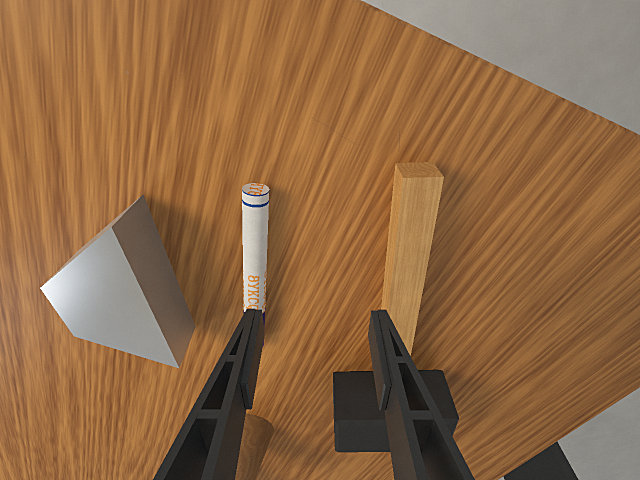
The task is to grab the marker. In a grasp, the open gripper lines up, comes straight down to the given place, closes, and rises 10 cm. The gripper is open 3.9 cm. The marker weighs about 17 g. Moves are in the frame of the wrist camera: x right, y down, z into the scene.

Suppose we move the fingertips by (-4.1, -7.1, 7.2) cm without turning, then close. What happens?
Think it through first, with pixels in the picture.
Open fingertips: (213, 170) and (280, 170)
Their height above the table: 0.6 cm
Way in: clear.
Between the pads: nothing. They close 0.3 cm to the side of it.
Answer: The fingers miss it, and close on air.

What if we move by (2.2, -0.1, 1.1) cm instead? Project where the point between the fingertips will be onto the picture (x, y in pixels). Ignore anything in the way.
(372, 314)

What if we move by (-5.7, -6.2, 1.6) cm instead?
(180, 165)

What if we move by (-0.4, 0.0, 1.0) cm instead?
(307, 315)

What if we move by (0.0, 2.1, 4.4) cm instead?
(317, 342)
